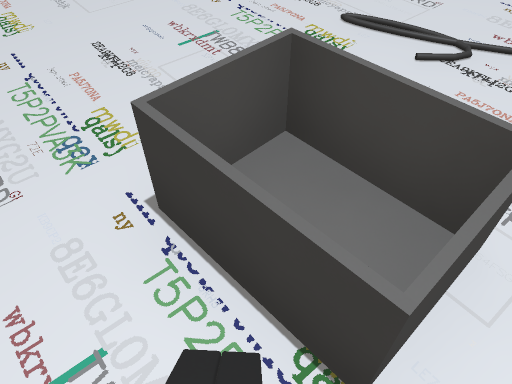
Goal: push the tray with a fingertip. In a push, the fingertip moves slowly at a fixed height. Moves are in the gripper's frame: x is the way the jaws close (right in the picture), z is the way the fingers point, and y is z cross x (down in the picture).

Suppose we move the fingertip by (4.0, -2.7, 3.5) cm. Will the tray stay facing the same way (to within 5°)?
No
